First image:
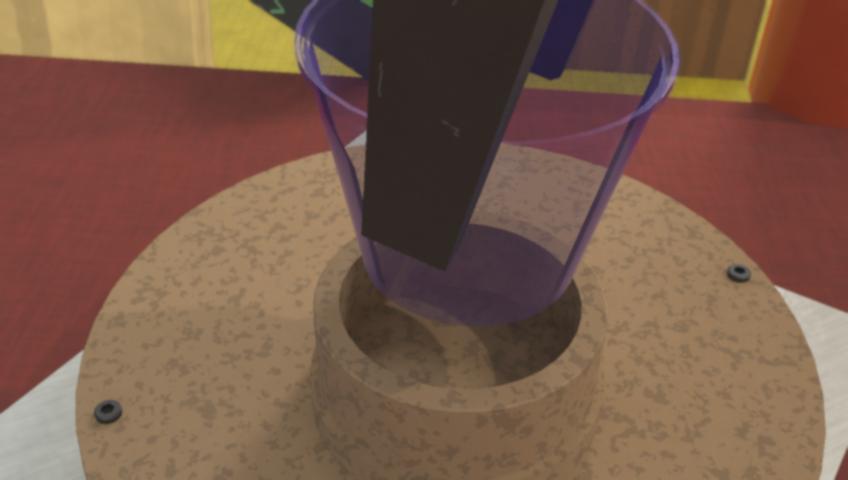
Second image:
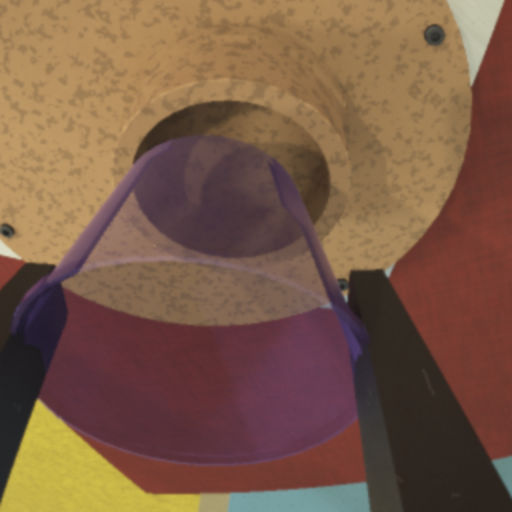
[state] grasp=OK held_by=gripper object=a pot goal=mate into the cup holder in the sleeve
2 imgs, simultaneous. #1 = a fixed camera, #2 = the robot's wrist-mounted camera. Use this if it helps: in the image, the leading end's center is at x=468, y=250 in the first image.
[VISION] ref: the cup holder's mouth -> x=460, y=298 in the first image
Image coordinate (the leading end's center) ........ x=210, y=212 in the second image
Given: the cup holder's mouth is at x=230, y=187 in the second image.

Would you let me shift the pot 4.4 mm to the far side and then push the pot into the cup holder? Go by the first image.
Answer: No. That move goes the wrong way. Move the pot 4.4 mm to the near side. Then guide it straight in.
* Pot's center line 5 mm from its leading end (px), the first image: x=470, y=233
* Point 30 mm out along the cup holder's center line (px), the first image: x=465, y=189
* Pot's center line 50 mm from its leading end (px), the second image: x=191, y=376
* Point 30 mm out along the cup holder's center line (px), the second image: x=222, y=268
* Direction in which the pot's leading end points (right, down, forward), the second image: [-0.01, -0.52, 0.86]
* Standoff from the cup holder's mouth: 10.2 mm
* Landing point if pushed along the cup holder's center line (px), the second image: x=213, y=187
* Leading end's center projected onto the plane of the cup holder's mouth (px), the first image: x=466, y=285

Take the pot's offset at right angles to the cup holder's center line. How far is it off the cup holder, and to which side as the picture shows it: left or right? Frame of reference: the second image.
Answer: 4.5 mm to the left

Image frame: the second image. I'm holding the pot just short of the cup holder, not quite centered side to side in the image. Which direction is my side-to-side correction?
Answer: Rightward.
